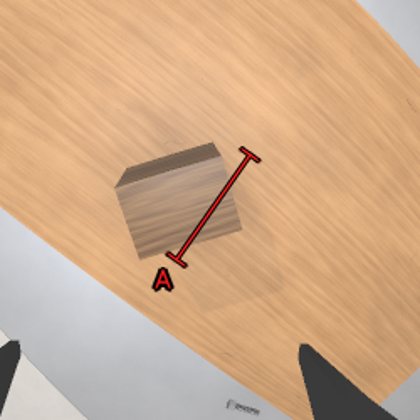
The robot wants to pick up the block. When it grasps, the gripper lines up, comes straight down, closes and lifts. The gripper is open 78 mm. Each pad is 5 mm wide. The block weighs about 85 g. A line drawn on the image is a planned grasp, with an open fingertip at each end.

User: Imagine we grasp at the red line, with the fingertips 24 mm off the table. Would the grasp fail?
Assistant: Yes.
